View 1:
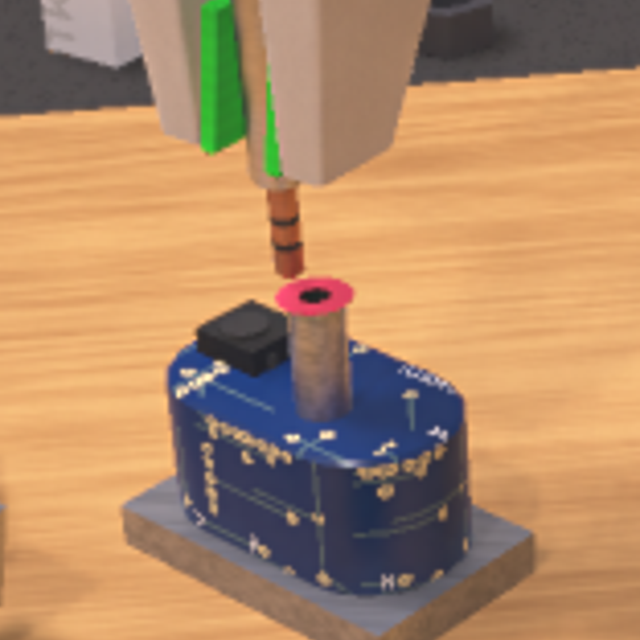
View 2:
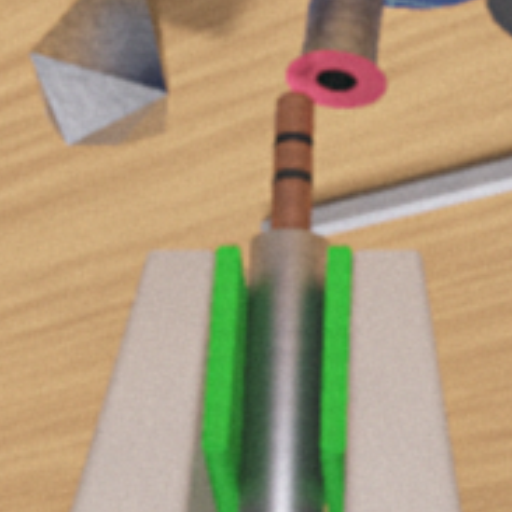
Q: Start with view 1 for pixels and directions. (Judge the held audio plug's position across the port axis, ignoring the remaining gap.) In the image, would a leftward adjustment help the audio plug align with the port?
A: No
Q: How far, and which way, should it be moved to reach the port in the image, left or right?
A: 3 mm right
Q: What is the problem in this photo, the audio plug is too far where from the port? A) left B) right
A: A
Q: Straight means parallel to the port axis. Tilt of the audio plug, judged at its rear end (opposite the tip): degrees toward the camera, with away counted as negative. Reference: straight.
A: 8°
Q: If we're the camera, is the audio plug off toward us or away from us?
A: away from us
